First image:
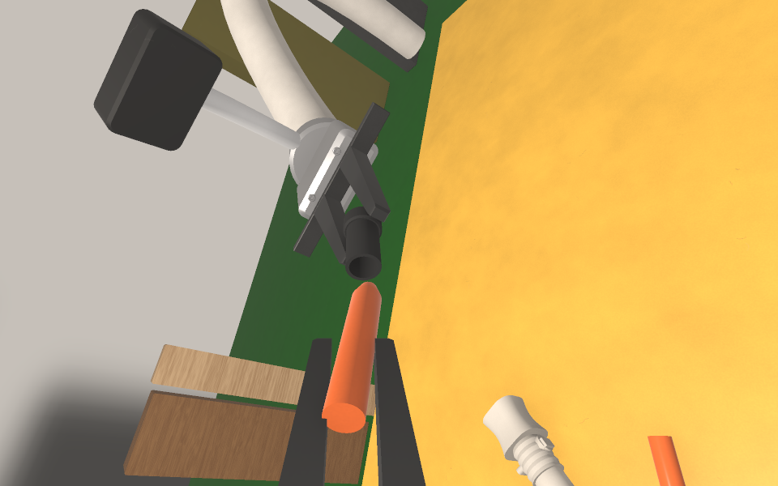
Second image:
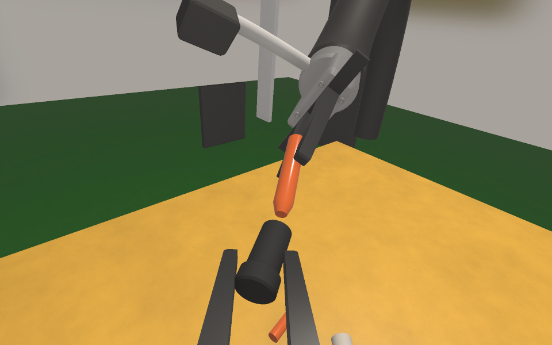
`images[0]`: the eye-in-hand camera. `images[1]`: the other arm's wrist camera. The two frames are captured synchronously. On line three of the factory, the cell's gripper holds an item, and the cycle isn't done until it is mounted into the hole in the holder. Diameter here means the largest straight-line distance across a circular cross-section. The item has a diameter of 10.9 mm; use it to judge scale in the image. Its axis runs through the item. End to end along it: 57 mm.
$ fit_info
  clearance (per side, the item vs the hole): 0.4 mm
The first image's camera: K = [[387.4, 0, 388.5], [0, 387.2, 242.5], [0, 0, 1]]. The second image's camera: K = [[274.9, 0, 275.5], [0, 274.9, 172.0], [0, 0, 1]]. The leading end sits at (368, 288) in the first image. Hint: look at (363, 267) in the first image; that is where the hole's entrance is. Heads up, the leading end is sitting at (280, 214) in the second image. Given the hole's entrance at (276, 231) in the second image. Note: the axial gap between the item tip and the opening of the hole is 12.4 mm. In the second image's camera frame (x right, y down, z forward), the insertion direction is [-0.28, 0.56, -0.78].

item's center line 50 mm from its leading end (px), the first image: (347, 395)
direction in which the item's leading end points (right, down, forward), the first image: [0.06, -0.45, 0.89]
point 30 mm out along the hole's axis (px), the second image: (291, 192)
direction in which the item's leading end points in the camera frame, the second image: [-0.19, 0.74, -0.65]
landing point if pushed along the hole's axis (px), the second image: (274, 232)
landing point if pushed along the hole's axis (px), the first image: (367, 266)
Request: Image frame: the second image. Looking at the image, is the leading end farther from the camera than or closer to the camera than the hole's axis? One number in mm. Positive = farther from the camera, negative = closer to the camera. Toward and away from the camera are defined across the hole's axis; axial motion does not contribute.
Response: 1.4
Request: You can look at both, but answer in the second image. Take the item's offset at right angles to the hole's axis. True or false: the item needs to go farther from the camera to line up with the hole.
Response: False
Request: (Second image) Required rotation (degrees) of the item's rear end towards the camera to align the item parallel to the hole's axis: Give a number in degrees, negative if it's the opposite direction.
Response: -11
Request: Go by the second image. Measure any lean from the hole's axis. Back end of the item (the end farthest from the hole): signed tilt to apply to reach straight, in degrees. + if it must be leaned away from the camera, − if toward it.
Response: 11°
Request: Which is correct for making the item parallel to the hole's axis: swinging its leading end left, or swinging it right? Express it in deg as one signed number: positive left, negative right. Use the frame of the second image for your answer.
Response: 8
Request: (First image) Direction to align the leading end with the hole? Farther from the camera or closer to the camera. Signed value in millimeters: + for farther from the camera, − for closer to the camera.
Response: 0.5
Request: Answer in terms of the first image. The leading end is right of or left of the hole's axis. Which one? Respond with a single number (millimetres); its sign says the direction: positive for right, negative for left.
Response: 1.7
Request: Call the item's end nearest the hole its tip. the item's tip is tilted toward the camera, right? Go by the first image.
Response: no
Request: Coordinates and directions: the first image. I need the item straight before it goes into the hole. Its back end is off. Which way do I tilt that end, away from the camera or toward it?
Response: Away from the camera.
